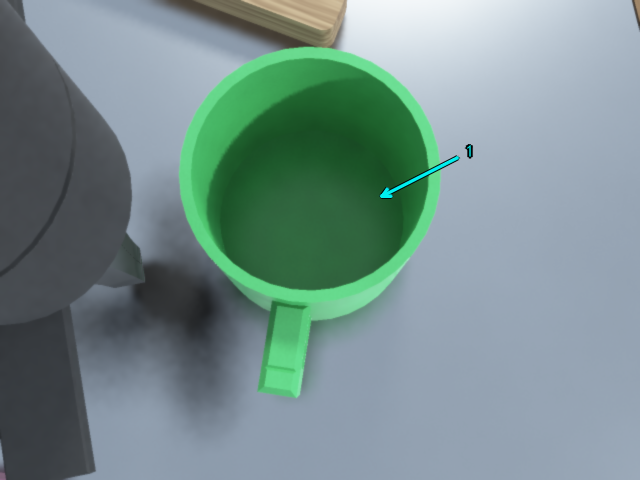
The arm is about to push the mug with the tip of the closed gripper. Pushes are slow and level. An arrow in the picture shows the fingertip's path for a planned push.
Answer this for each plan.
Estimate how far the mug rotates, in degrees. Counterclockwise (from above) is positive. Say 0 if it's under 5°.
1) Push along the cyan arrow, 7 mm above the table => 0
